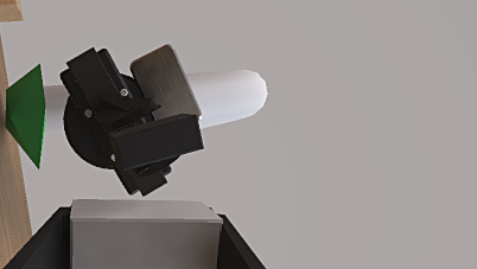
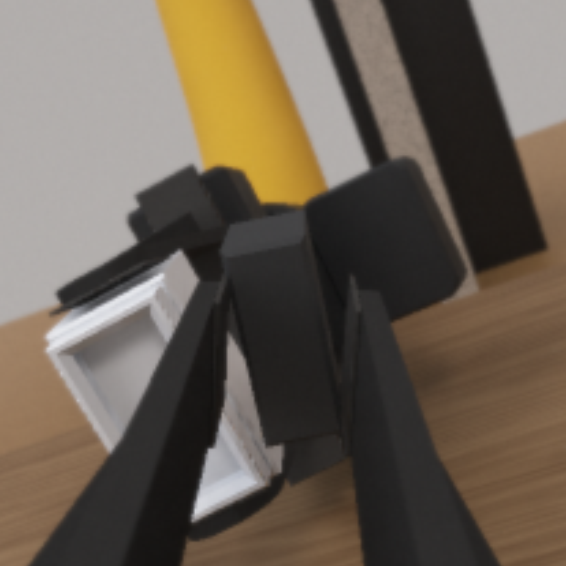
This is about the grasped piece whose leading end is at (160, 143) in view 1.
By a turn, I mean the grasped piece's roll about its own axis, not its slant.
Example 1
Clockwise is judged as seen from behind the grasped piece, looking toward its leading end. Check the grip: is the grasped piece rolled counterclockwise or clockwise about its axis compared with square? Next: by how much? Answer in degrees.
counterclockwise, 15.0°

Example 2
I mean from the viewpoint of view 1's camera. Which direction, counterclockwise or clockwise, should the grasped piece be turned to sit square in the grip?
counterclockwise

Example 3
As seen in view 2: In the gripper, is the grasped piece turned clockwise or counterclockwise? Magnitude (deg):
counterclockwise, 15.0°

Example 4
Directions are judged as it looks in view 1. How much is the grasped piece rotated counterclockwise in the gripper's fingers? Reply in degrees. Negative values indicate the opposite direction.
-15.0
